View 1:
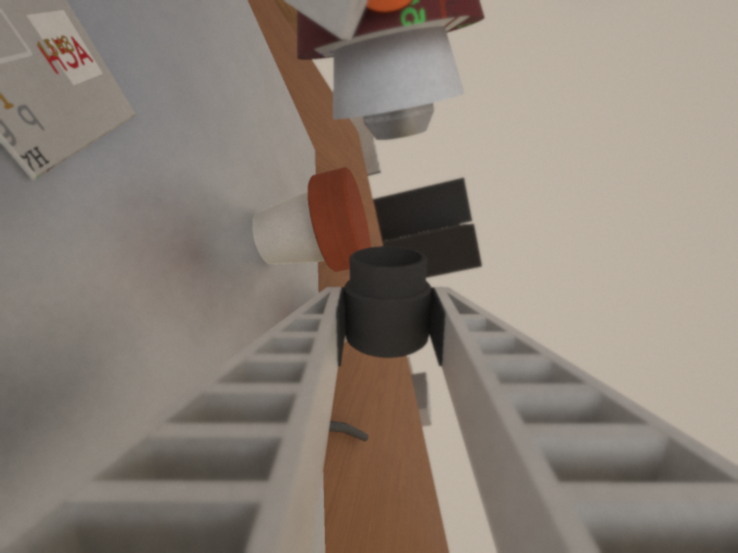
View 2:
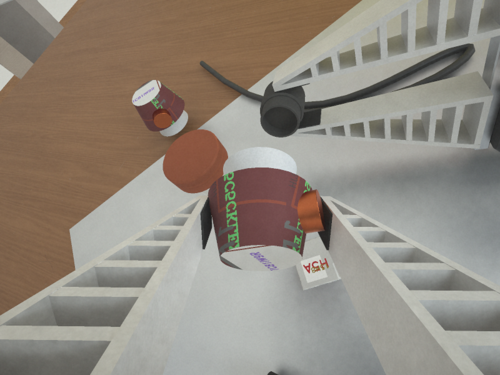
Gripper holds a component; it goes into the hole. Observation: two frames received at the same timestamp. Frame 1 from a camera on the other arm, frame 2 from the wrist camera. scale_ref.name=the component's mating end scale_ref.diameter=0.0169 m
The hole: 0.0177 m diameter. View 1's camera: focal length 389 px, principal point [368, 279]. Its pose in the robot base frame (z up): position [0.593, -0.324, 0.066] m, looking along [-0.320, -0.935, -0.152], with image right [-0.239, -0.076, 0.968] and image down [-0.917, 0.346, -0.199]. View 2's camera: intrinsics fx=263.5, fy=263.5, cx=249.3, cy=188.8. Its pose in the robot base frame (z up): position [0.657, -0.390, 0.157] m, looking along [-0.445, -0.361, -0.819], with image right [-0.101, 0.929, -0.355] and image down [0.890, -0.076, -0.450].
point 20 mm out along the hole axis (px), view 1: [389, 177]
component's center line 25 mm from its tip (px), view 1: [384, 14]
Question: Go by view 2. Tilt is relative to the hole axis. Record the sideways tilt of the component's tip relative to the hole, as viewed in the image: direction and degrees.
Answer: Left, 10°
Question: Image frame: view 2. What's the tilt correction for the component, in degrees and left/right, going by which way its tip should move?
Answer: 10° right
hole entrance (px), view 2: [279, 122]
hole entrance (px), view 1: [388, 256]
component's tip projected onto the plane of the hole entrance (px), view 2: [268, 119]
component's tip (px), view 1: [401, 134]
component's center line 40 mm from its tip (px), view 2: [260, 246]
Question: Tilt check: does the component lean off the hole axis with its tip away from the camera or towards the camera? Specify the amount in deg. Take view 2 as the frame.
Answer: towards, 6°
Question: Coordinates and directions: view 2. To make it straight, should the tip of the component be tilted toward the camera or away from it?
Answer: The tip should be tilted 6° away from the camera.
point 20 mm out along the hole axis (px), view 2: [274, 148]
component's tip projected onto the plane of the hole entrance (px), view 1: [398, 250]
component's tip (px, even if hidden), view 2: [259, 159]
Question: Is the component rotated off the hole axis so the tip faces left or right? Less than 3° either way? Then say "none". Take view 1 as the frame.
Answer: right
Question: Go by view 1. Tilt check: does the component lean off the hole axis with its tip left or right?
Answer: right
